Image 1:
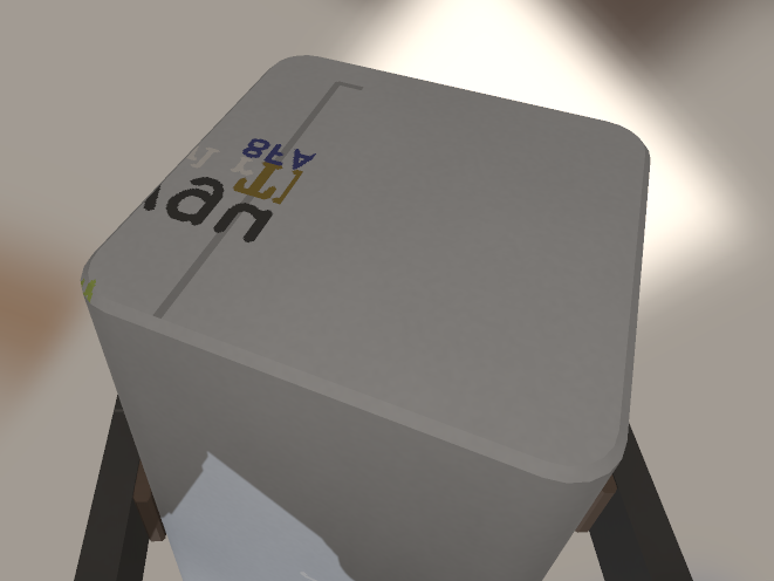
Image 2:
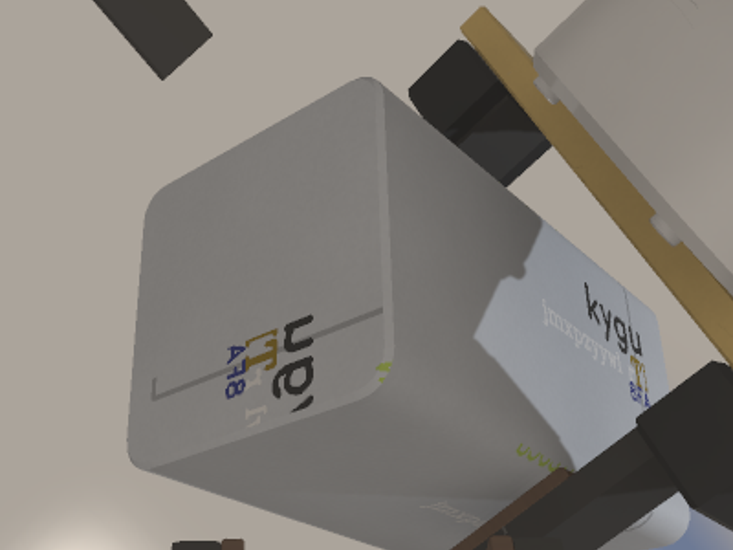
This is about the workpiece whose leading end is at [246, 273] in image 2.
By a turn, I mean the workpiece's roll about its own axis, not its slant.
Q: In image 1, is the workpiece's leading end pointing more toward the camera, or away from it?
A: toward

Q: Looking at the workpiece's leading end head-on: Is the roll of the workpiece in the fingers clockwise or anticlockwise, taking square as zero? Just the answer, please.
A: clockwise

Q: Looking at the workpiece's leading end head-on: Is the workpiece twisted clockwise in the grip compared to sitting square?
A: yes

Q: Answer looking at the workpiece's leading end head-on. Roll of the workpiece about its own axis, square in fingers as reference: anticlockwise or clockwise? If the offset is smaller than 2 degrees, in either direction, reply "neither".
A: clockwise
